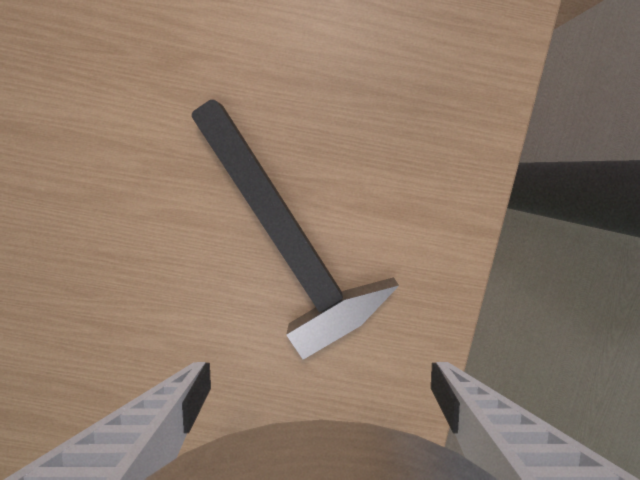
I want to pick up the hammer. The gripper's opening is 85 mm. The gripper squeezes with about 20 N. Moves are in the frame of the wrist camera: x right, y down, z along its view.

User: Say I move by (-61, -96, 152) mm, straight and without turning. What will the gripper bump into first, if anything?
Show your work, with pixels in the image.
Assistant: Path of the gripper's tip: (320, 375) to (239, 182)
Height above the table: 173 mm to 7 mm
Nothing is in the way.
Answer: Nothing

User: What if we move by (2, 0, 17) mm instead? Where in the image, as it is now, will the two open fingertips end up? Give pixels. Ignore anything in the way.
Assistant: (225, 362) and (424, 362)

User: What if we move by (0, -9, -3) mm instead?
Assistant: (208, 353) and (432, 353)

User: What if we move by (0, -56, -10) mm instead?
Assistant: (203, 229) and (438, 229)

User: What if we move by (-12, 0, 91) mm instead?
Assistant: (230, 326) and (370, 326)
